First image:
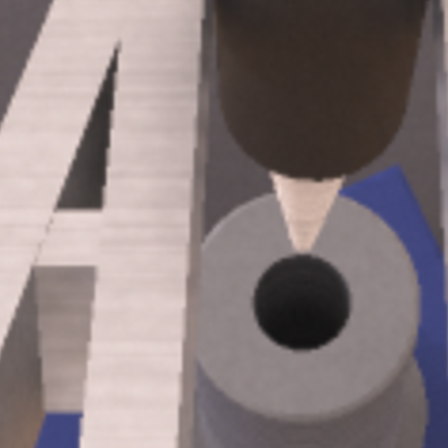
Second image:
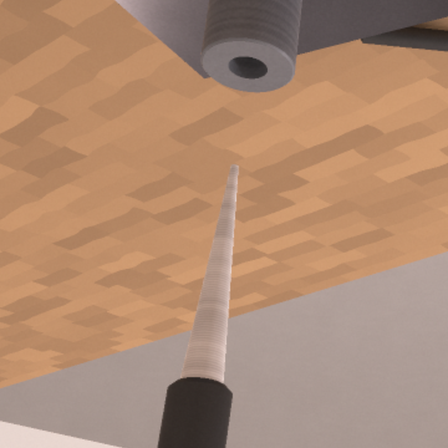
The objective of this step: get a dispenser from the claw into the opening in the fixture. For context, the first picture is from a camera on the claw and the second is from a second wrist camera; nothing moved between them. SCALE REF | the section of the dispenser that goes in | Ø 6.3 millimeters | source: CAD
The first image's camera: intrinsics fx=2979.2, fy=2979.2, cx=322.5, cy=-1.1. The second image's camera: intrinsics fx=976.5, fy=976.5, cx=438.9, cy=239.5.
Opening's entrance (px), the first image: [302, 302]
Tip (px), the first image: [302, 241]
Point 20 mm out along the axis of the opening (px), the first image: [302, 230]
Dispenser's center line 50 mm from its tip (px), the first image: [318, 27]
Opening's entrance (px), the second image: [247, 67]
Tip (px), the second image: [234, 166]
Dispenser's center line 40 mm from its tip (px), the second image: [198, 401]
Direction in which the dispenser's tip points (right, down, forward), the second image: [0.03, -0.89, 0.46]
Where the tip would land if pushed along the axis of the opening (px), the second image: [247, 65]
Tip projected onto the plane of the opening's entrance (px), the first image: [302, 312]
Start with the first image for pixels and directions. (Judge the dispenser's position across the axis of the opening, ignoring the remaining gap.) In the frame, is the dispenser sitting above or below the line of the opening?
Below
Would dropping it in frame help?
No
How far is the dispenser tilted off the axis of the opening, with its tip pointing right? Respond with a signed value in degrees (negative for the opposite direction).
-1
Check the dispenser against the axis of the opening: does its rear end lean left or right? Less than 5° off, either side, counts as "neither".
neither
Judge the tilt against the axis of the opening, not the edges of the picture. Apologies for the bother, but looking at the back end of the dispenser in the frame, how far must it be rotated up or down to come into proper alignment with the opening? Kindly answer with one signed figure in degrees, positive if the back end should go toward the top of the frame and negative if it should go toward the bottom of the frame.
+3°
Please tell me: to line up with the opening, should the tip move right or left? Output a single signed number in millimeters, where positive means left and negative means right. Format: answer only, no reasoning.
0.0
